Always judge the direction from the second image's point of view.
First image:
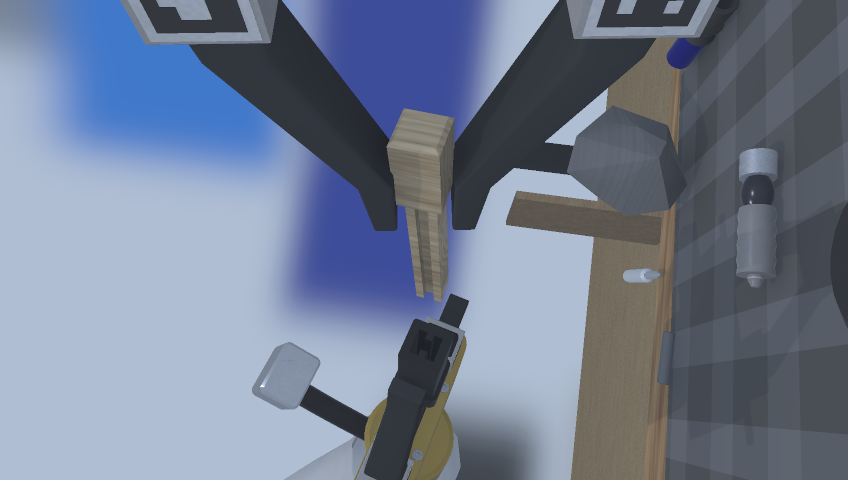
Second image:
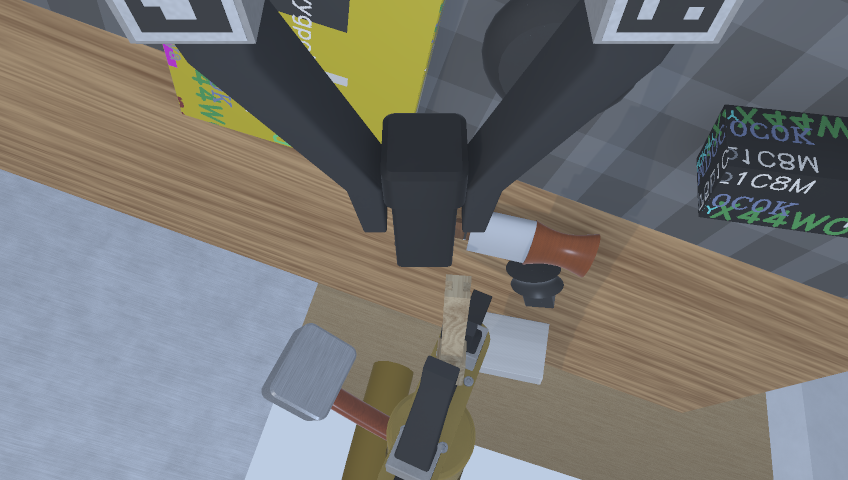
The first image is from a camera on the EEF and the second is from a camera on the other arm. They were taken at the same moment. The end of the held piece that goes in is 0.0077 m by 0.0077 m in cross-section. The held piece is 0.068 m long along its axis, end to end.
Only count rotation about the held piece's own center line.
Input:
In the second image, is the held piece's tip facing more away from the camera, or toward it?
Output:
Toward
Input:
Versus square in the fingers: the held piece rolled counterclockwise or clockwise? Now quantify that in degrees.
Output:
18° counterclockwise
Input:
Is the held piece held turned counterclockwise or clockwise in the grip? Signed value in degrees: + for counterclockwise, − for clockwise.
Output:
18
